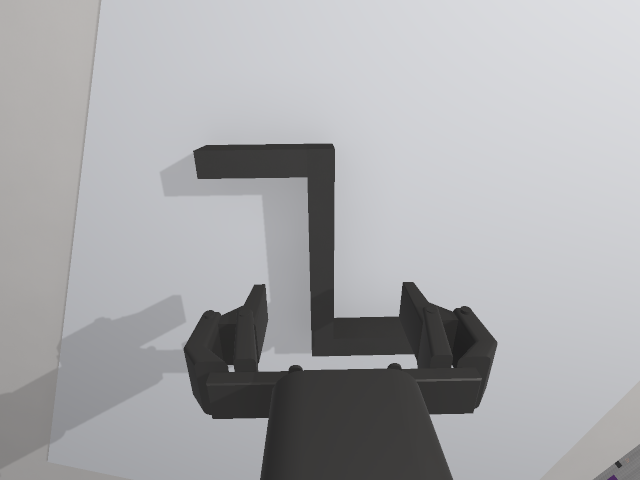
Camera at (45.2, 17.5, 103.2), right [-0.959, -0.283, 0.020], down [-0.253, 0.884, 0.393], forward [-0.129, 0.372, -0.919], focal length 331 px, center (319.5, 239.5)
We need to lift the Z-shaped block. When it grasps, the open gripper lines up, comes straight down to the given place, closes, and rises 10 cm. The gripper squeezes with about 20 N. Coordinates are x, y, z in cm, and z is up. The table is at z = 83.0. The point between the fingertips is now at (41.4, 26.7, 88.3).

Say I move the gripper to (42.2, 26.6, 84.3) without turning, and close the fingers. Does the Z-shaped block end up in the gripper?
Yes

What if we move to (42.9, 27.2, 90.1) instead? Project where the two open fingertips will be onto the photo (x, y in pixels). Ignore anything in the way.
(228, 324) and (376, 321)

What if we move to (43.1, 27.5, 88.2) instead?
(231, 304) and (364, 302)

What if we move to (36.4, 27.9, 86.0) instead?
(344, 314) and (457, 312)

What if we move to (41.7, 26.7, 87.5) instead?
(263, 293) and (392, 291)
